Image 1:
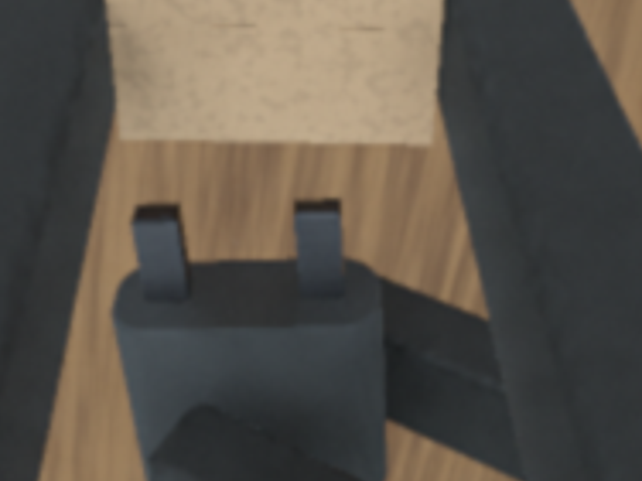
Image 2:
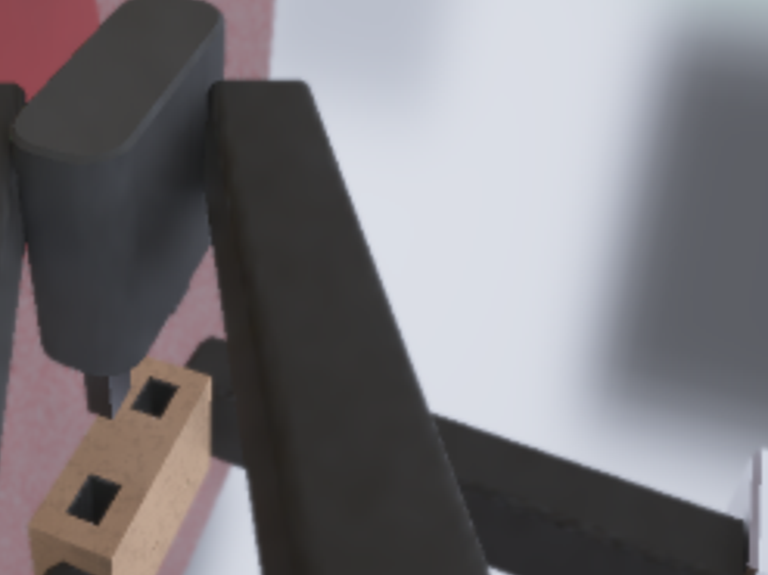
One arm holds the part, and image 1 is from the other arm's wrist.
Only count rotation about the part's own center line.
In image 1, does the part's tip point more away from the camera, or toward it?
Toward

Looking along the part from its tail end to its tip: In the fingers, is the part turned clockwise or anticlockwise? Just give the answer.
Clockwise

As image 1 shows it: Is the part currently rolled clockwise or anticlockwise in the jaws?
Anticlockwise

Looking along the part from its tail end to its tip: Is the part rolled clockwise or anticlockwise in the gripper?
Clockwise
